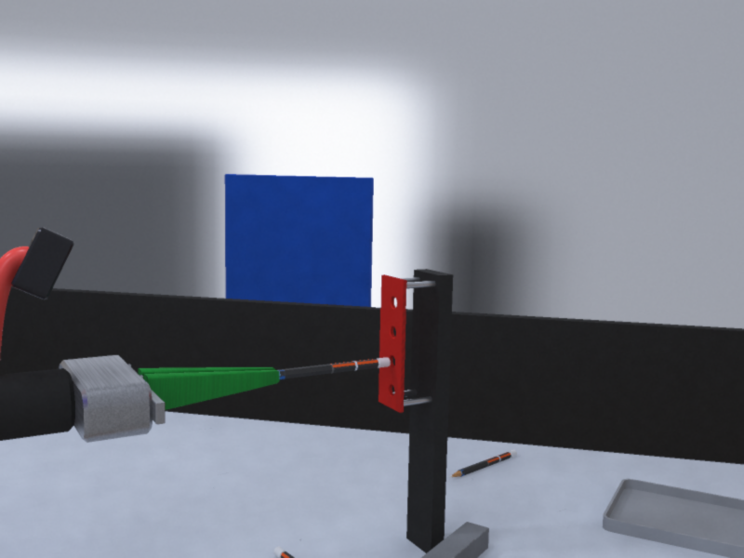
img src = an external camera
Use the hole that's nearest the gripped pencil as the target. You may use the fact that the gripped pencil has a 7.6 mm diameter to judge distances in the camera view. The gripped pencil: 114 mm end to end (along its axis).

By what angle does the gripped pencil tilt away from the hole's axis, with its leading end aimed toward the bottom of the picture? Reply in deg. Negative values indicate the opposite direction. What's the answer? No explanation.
0
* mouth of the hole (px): (392, 361)
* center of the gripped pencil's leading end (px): (388, 361)
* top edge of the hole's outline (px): (391, 355)
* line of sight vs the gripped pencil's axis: 60°
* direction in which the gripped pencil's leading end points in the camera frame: [0.87, -0.05, 0.49]
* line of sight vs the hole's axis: 60°
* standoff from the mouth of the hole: 3.1 mm
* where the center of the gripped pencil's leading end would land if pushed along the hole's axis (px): (392, 361)
